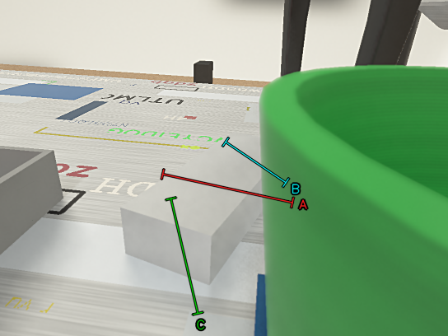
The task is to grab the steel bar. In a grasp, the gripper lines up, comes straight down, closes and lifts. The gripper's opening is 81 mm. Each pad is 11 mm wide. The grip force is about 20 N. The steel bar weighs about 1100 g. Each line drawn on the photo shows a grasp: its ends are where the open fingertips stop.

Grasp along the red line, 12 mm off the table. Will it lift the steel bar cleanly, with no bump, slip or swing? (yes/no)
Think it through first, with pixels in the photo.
Open fingertips: (162, 174) and (292, 202)
Way in: clear.
The fingers overlap it by 13 mm from their tips.
Width at the pads: 44 mm
Once gripped, the pads press on it head-on.
Weight: about 1100 g
Center of mass: (224, 187), 1 mm horizontally from the middle of where it's gripped
The pads can hold that.
Answer: yes
